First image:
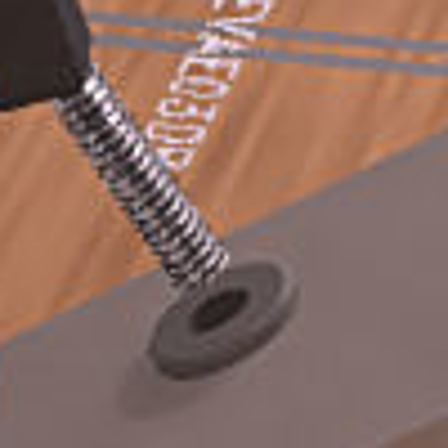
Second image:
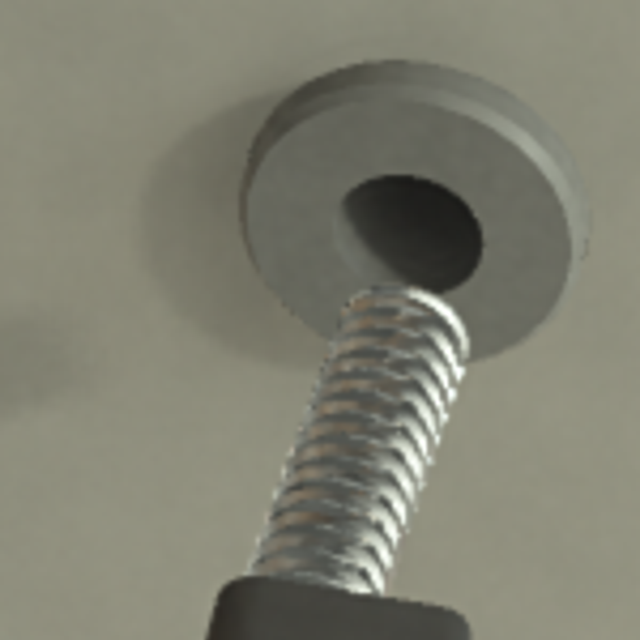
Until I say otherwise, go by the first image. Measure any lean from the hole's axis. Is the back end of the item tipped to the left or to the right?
left
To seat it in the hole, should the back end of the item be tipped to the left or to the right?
right
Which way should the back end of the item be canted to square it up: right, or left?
It should be canted right.
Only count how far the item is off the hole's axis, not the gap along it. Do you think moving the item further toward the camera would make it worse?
Yes
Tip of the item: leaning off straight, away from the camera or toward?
Away
